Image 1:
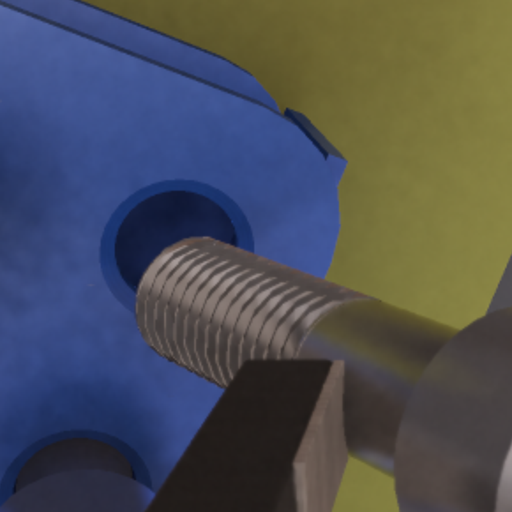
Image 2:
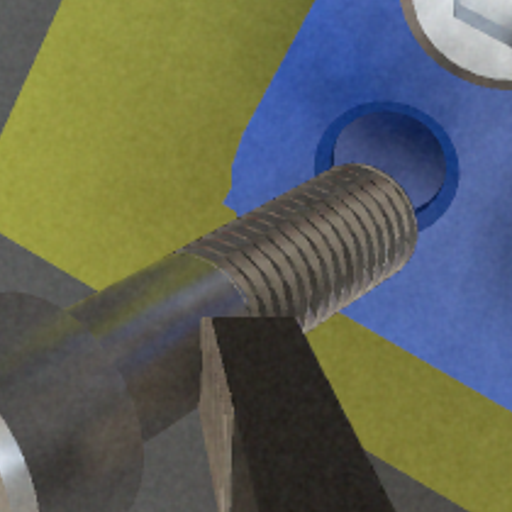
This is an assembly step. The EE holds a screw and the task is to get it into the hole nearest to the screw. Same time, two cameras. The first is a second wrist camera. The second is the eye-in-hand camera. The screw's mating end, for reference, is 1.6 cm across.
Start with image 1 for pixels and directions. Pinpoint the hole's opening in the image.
(178, 252)

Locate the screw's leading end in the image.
(192, 299)

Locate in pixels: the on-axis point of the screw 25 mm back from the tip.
(297, 345)

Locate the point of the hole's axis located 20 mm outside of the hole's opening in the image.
(192, 295)

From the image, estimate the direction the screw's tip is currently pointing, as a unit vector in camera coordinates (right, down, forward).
[-0.65, -0.15, 0.75]

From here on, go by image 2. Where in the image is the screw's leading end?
(364, 219)

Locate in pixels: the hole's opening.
(385, 170)

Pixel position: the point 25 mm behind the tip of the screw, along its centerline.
(257, 284)

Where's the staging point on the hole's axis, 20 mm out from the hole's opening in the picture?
(365, 216)

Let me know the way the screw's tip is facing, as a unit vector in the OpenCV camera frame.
[0.65, -0.27, 0.72]

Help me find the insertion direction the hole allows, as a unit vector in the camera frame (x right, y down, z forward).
[0.33, -0.29, 0.90]

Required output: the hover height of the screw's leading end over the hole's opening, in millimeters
21.5

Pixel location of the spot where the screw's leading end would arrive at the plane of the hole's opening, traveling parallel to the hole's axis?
(386, 170)

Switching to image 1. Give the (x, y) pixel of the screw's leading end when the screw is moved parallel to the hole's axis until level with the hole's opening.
(177, 253)

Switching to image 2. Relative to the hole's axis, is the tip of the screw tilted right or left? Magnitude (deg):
19.1° right

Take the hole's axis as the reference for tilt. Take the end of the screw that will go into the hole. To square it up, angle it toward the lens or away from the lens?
Away from the lens

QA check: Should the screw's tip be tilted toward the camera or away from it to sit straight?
The tip should be tilted 8.8° away from the camera.

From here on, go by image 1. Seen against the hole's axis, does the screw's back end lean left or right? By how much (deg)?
20.8° right

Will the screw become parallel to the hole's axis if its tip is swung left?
no
